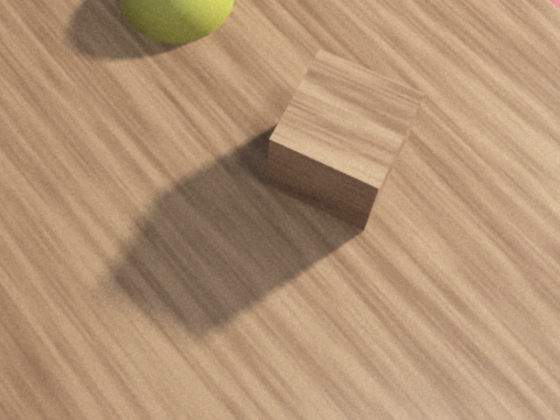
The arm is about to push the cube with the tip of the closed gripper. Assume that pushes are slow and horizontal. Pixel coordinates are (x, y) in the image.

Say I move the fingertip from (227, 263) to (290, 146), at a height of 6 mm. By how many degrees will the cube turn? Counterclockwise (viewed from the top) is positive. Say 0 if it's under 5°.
-26
